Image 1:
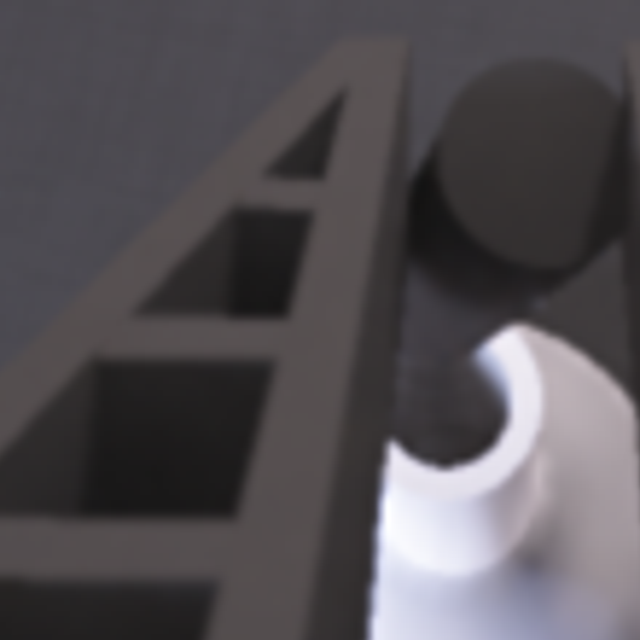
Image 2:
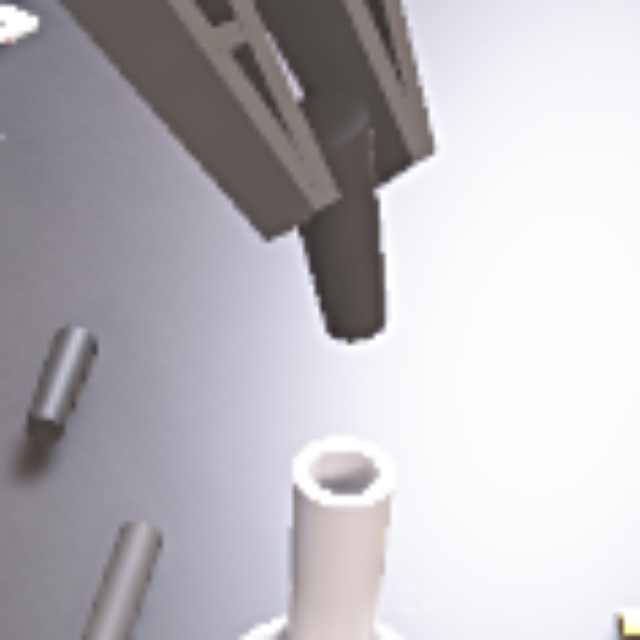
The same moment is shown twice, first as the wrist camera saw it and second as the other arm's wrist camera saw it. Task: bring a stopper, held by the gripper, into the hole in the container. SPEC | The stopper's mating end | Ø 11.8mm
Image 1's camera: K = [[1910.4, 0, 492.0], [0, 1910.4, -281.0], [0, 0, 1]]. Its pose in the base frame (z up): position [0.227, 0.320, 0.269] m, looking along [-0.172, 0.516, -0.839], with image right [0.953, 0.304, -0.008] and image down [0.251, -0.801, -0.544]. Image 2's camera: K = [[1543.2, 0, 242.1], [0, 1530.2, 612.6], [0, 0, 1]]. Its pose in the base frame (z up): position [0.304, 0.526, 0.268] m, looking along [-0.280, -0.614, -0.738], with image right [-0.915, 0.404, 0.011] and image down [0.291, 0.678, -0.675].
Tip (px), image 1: [434, 297]
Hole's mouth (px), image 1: [446, 399]
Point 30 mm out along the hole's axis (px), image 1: [435, 301]
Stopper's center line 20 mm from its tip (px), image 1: [487, 230]
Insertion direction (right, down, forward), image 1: [0.01, 0.54, 0.84]
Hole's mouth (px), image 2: [344, 471]
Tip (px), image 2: [356, 320]
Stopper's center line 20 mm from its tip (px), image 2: [338, 216]
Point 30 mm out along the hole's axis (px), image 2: [356, 326]
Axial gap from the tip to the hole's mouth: 31.2 mm
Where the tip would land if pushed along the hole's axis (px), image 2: [344, 471]
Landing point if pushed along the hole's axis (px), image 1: [446, 399]
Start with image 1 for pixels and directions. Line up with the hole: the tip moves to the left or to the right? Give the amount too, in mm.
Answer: 0.0 mm
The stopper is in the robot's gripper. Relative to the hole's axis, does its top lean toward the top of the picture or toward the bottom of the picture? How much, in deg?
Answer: 3 degrees down
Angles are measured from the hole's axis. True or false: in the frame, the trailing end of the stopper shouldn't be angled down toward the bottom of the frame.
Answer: True
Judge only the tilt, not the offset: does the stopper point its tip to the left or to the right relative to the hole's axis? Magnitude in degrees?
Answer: 12 degrees left
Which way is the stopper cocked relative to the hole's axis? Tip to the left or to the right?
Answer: Left
